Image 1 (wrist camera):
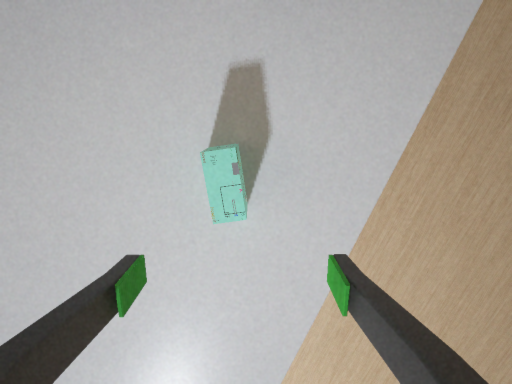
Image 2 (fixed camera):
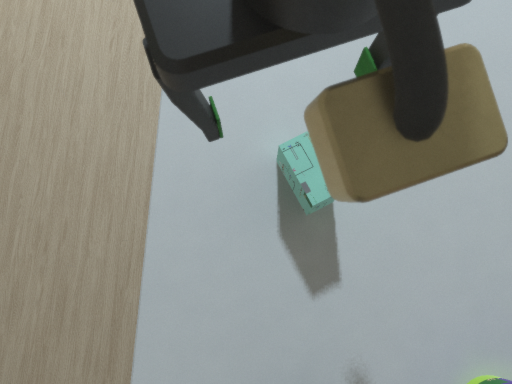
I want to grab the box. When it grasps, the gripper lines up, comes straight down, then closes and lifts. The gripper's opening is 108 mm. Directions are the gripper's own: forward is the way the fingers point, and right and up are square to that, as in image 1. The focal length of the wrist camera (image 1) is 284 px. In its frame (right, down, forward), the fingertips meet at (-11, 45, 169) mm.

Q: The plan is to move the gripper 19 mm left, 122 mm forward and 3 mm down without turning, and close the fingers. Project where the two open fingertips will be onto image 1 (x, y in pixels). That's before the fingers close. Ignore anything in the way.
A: (171, 209) and (278, 210)

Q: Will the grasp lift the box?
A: Yes

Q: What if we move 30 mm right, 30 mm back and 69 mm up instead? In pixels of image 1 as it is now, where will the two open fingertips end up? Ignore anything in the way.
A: (175, 158) and (423, 158)

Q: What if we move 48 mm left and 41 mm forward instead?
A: (101, 240) and (248, 239)

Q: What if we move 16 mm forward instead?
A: (155, 255) and (321, 255)

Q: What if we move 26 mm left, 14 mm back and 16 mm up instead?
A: (84, 254) and (287, 253)

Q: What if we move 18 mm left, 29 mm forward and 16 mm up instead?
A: (132, 225) and (291, 225)

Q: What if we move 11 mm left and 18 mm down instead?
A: (130, 295) and (307, 294)

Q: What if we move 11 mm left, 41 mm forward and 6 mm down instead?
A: (151, 247) and (297, 247)

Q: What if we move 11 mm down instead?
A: (147, 284) and (326, 283)
